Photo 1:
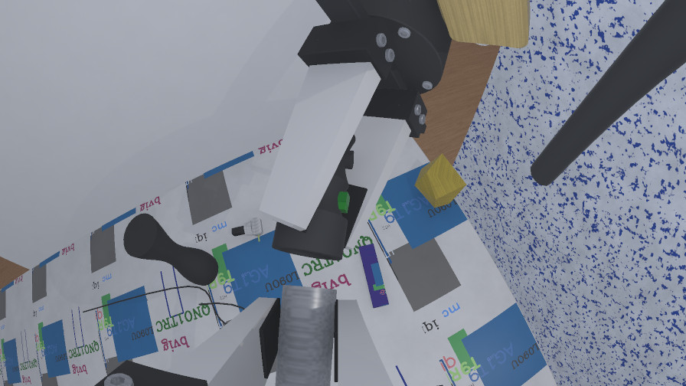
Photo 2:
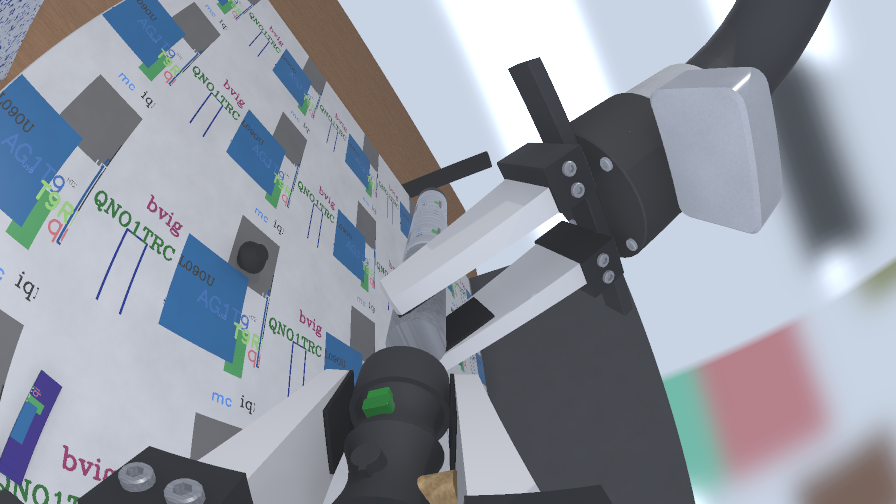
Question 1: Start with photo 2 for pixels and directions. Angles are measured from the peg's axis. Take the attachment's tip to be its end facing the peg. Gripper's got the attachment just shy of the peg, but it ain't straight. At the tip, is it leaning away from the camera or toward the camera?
Away

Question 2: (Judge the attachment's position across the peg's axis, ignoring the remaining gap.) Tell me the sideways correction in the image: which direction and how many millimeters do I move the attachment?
Right, 2.2 mm

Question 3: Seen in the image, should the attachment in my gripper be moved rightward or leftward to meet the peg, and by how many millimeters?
Rightward, 2.2 mm

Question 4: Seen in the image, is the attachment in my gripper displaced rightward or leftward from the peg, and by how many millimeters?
Leftward, 2.2 mm

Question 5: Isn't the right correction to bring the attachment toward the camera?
Yes
